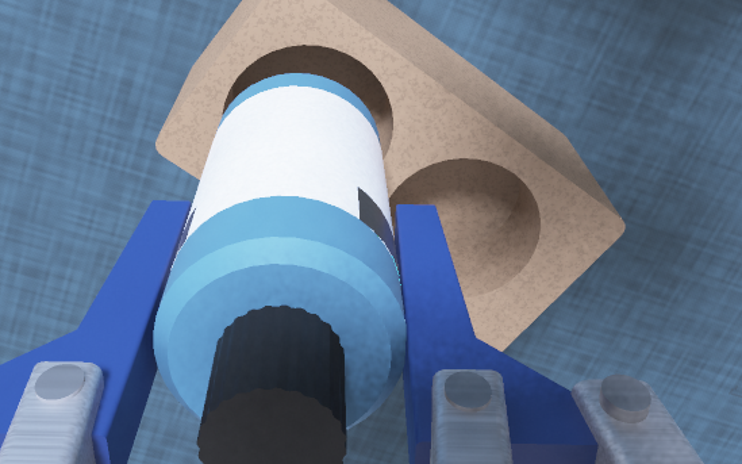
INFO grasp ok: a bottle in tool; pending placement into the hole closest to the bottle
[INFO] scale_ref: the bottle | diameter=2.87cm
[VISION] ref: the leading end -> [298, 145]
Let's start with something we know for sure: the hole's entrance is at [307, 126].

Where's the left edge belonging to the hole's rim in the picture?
[221, 120]
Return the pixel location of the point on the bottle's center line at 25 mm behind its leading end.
[291, 220]
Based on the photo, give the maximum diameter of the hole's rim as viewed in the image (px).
171 px
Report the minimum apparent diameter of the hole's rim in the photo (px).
155 px
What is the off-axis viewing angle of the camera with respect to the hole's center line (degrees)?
25 deg
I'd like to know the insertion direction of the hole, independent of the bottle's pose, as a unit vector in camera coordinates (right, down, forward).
[-0.02, -0.34, 0.94]
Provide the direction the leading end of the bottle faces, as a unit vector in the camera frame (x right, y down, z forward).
[-0.02, -0.34, 0.94]
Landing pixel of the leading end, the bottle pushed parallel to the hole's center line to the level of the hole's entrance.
[300, 121]
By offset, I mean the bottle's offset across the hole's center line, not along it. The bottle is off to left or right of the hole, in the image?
Left
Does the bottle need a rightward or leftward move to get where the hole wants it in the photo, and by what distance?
Rightward, 1.4 mm
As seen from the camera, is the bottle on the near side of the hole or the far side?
near
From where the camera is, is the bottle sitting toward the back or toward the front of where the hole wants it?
front
